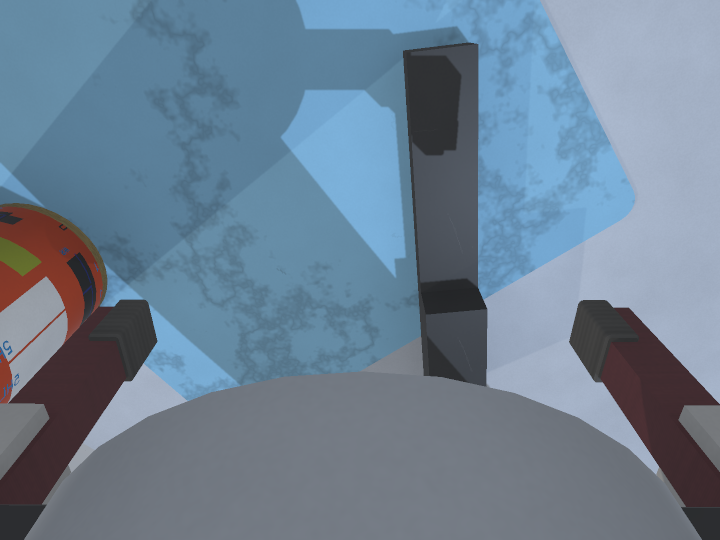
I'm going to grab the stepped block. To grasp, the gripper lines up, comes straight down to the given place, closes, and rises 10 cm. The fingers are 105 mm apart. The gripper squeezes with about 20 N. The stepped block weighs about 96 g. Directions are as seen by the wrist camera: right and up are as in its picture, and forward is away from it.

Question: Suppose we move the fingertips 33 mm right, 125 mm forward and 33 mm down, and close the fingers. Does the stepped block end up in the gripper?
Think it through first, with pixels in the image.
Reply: Open fingertips: (322, 358) and (526, 358)
Their height above the table: 9 mm
Way in: clear.
The fingers overlap it by 27 mm from their tips.
Width at the pads: 25 mm
Once gripped, the pads press on it head-on.
Weight: about 96 g
Center of mass: (448, 286), 46 mm horizontally from the middle of where it's gripped
The pads can hold that.
Answer: Yes

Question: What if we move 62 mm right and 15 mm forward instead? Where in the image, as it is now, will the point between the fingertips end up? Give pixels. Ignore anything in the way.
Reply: (581, 315)

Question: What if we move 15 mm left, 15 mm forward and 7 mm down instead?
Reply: (310, 342)

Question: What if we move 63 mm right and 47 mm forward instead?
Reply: (542, 306)

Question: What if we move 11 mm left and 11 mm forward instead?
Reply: (323, 317)
